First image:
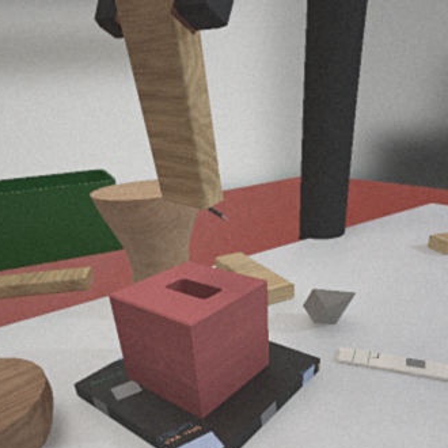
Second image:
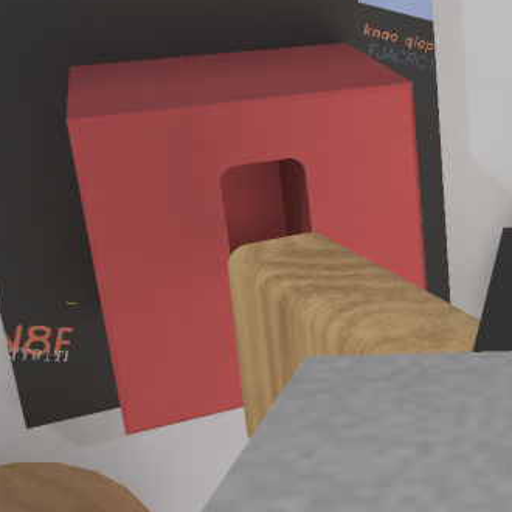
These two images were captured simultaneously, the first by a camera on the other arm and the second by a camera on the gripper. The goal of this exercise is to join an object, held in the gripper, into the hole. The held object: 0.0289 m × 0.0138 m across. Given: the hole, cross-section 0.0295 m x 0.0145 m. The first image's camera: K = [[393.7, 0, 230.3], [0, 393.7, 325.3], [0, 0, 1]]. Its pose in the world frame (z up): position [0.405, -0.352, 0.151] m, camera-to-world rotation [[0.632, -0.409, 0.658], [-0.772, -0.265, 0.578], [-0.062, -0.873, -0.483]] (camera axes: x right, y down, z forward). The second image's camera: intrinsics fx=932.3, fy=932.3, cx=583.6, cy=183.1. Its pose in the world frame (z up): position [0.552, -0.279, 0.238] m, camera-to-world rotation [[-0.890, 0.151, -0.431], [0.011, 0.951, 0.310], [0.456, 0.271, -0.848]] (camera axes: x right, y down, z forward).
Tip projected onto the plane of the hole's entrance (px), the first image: [201, 285]
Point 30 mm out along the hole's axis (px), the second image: [305, 303]
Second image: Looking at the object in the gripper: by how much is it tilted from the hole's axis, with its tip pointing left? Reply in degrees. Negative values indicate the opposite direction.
11
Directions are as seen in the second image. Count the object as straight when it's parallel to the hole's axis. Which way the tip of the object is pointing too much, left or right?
It points too much to the left.
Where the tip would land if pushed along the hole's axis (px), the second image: [242, 238]
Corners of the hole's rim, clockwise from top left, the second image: [218, 167], [303, 156], [320, 306], [239, 323]
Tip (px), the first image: [192, 198]
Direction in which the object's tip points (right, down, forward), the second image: [-0.61, -0.17, 0.77]
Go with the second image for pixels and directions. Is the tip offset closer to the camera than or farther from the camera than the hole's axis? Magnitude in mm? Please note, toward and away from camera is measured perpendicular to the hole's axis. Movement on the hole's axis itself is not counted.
Closer, 2.6 mm
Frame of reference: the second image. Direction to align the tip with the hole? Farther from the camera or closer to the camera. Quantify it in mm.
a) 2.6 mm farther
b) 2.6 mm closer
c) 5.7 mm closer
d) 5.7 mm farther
a
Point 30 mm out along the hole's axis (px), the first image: [186, 229]
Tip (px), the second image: [287, 338]
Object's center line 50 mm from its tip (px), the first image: [167, 70]
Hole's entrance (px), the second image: [271, 240]
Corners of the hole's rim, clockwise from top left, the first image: [162, 287], [182, 277], [224, 289], [204, 300]
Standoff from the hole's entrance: 43.0 mm
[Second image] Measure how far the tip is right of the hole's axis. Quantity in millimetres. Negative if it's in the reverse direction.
-4.3
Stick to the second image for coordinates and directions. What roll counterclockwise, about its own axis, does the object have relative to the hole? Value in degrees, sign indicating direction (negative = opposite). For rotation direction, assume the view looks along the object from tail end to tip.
-2
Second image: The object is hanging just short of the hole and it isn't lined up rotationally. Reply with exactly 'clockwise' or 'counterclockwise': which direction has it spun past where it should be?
clockwise
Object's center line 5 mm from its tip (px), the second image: [301, 349]
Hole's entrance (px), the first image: [192, 288]
